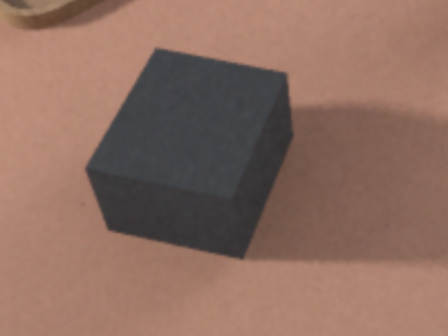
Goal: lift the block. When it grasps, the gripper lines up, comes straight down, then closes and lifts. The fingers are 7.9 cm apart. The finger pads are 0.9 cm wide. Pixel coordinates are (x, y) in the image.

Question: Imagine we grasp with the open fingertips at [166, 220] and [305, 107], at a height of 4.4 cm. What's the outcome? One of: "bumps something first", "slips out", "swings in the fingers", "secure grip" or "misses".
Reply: slips out
